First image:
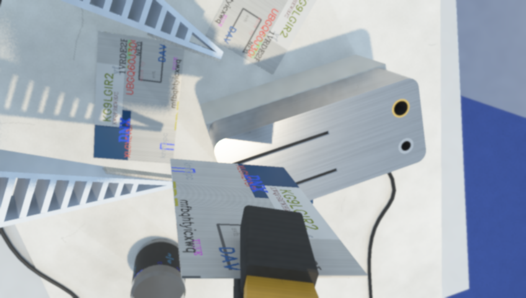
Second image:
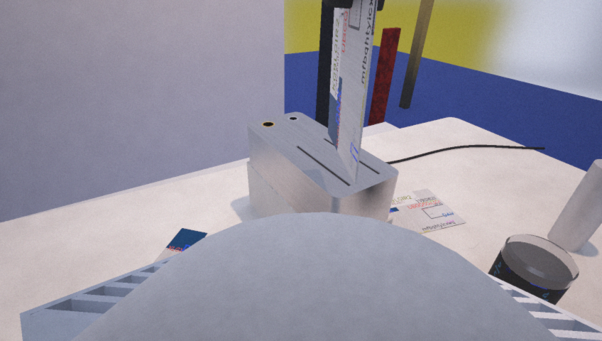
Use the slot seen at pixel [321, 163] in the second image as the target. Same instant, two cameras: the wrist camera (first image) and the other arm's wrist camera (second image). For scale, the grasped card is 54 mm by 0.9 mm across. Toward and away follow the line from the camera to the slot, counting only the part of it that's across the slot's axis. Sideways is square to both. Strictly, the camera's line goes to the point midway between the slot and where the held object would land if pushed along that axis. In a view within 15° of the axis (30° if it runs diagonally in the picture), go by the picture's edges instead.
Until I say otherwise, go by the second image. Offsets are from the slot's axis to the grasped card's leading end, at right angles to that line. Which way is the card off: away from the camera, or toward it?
toward
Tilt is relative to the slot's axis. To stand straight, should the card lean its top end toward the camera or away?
toward
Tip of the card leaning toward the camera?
Yes
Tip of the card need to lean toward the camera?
No
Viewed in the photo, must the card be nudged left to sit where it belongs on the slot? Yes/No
Yes
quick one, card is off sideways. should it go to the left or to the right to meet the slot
to the left
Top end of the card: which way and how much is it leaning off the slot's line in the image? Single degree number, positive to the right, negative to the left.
-2°
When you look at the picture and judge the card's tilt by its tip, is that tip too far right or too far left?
The tip is too far right.
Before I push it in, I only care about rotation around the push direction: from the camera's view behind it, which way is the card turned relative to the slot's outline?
Clockwise
